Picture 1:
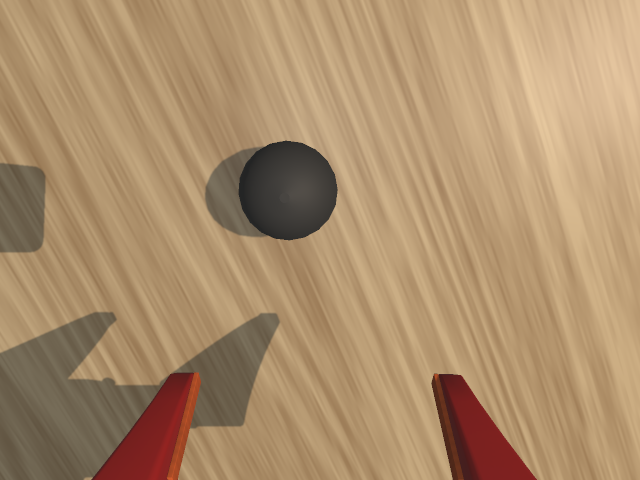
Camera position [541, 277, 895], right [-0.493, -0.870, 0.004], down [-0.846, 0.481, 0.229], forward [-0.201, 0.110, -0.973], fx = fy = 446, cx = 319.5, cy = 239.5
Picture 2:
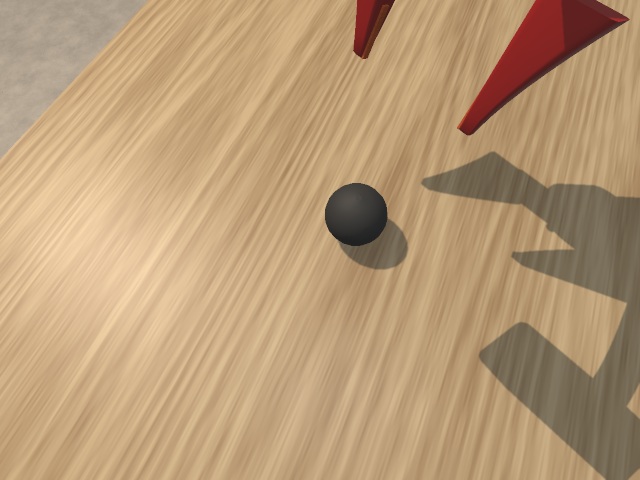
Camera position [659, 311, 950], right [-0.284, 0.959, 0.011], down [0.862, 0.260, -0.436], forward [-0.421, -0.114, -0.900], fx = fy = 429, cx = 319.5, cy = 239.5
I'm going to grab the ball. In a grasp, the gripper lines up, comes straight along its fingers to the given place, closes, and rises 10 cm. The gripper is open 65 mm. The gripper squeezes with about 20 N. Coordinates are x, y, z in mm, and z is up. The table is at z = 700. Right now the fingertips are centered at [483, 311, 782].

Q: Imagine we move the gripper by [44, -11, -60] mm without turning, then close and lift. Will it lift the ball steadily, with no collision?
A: Yes.

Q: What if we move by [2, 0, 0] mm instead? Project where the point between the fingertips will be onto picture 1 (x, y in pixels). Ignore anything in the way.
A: [313, 372]

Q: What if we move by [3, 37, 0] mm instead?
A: [199, 428]

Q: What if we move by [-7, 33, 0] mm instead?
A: [228, 445]

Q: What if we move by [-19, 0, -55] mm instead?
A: [339, 342]

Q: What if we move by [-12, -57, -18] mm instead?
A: [495, 295]

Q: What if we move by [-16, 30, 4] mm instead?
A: [252, 474]

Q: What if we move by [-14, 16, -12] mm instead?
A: [295, 414]

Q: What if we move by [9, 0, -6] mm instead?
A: [300, 340]
